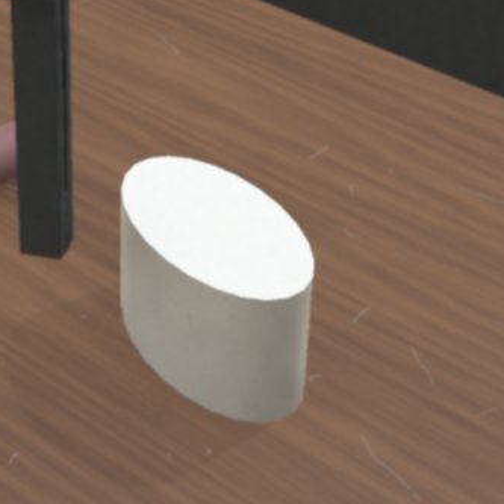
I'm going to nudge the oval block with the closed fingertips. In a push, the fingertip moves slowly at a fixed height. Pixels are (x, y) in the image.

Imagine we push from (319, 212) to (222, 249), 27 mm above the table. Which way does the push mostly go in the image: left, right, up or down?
left

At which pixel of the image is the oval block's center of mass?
(211, 283)

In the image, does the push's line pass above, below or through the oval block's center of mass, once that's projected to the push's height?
Through it

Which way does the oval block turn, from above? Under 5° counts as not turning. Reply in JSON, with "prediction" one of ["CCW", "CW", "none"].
{"prediction": "none"}
